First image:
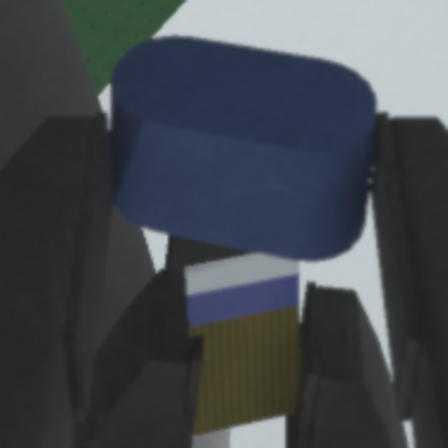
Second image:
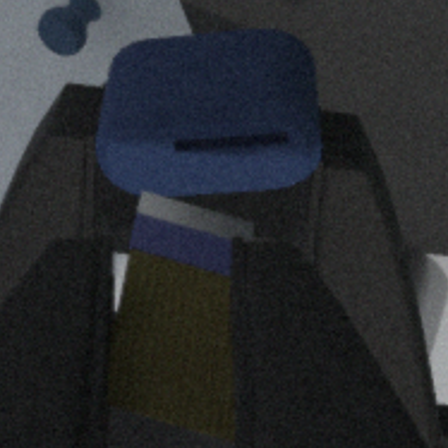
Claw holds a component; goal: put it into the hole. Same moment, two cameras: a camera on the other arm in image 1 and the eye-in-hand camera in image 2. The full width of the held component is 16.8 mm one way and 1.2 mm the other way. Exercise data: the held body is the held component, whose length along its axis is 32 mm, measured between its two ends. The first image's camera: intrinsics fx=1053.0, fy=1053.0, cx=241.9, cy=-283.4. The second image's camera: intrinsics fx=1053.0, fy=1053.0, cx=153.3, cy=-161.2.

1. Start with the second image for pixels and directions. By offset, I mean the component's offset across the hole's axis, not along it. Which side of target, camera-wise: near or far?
Far.

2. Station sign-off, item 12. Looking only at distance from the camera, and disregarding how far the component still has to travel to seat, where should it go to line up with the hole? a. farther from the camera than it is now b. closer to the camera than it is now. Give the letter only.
b

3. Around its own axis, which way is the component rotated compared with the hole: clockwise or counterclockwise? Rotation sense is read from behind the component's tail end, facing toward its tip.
Clockwise

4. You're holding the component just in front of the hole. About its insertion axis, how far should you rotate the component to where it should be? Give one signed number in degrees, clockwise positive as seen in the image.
-24°

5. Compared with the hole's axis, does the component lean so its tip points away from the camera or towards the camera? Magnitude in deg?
1° towards

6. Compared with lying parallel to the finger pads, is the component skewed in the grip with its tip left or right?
Right

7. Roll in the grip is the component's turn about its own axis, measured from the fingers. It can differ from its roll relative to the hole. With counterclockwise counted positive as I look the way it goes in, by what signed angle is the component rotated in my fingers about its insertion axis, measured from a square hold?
-14°

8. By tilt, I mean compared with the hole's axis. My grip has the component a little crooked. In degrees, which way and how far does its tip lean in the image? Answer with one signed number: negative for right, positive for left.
-4°

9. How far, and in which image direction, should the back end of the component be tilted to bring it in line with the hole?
4° to the right
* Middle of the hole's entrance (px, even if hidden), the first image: (213, 183)
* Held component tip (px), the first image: (242, 259)
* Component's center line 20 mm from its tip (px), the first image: (245, 363)
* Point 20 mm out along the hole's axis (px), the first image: (209, 290)
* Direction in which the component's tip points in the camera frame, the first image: [-0.03, -0.95, -0.32]
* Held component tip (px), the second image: (196, 209)
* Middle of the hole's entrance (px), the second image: (230, 143)
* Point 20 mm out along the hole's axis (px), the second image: (227, 248)
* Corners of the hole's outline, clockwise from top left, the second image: (172, 142), (287, 133), (289, 144), (175, 152)
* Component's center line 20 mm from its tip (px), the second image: (179, 331)
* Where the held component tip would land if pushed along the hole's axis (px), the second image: (200, 149)
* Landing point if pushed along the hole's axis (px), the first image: (245, 194)

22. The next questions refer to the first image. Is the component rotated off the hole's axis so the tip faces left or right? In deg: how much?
4° left

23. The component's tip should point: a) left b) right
b

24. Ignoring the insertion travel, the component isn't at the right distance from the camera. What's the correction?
Move it farther from the camera.
